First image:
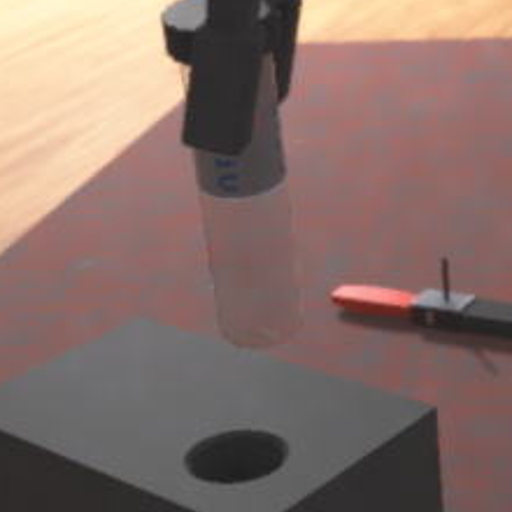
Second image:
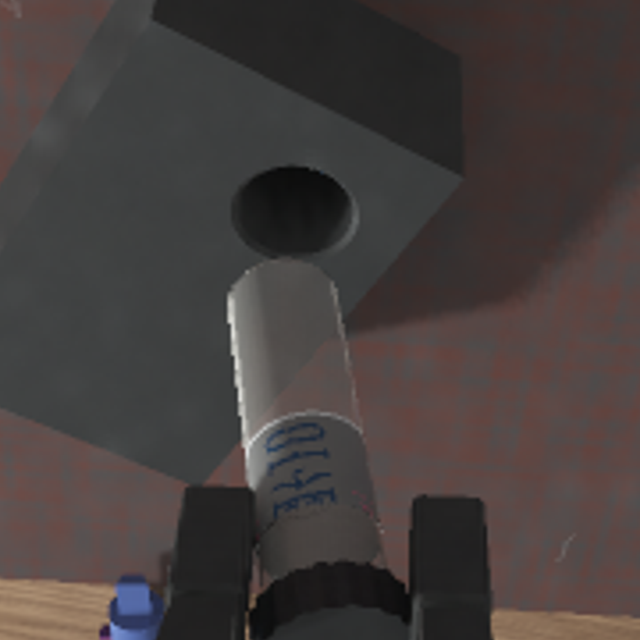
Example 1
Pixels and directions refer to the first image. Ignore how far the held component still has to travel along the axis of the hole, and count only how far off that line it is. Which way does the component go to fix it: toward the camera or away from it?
Away from the camera, 1.3 mm.
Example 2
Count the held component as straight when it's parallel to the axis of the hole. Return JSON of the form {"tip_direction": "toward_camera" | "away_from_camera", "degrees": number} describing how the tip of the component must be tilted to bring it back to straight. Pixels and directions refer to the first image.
{"tip_direction": "toward_camera", "degrees": 9}
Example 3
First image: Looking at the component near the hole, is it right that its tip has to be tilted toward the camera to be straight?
Yes
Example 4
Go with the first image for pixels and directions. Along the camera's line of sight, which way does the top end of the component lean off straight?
Toward the camera
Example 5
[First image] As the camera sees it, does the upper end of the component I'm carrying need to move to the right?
Yes
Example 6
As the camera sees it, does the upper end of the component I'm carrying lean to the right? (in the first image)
No
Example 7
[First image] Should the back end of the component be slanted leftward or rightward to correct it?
It should be slanted rightward.
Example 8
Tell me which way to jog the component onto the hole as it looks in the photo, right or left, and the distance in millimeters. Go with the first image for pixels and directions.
Left, 5.6 millimeters
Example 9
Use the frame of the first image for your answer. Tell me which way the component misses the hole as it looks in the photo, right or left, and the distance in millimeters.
Right, 5.6 millimeters
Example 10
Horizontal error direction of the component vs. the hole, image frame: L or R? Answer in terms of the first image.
R
